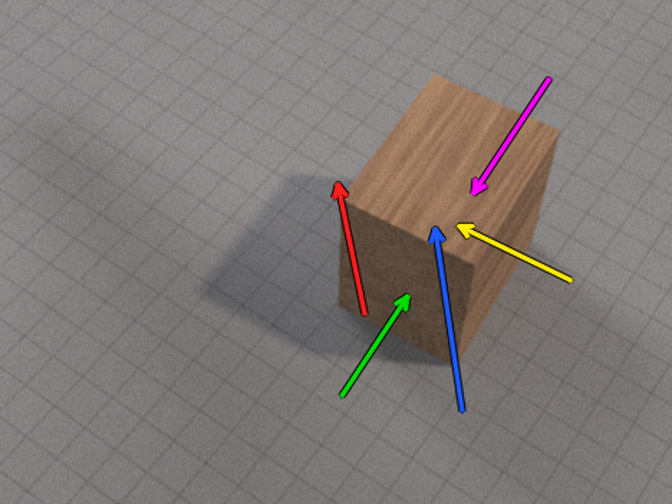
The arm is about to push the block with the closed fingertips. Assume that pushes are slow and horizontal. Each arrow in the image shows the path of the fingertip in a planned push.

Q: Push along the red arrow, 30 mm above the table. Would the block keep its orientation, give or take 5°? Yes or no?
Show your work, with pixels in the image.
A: The push goes from (364, 313) to (337, 184).
In the image, it goes mostly up.
The center of mass is at (444, 221). Projected to the push's height, it's at (447, 204).
The push's line passes left of the center of mass.
Pushing up, left of the center of mass, turns it clockwise.
Answer: No
